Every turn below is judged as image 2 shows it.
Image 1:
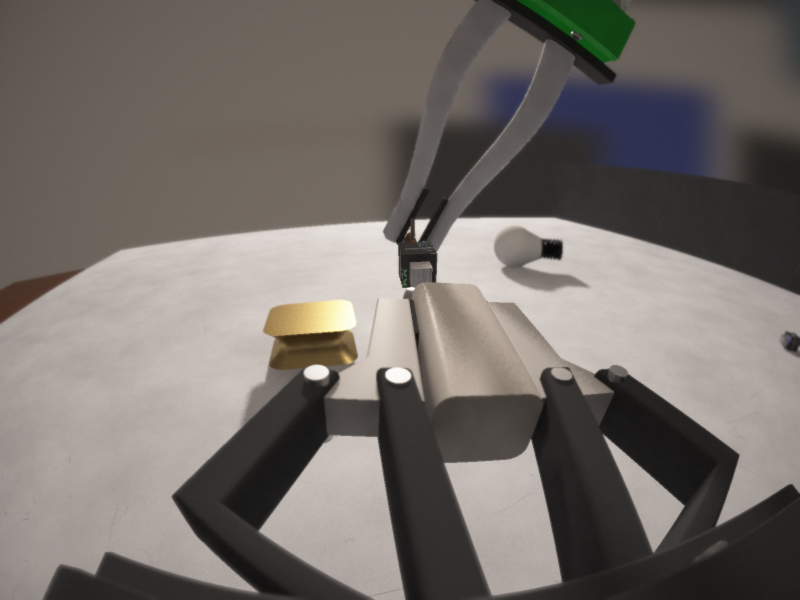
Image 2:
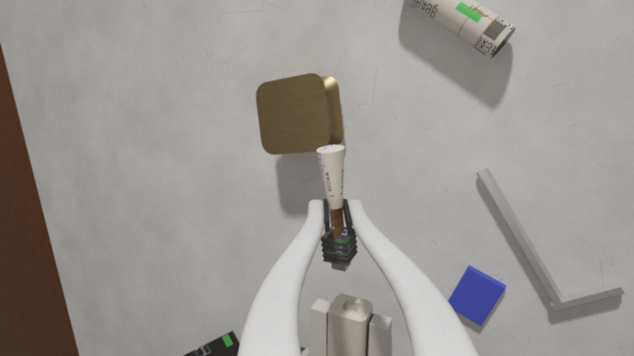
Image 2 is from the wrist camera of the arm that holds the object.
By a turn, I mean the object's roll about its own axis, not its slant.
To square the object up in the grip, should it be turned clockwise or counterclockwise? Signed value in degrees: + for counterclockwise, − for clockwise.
28
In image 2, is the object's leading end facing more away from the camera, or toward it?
away
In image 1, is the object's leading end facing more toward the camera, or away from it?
toward
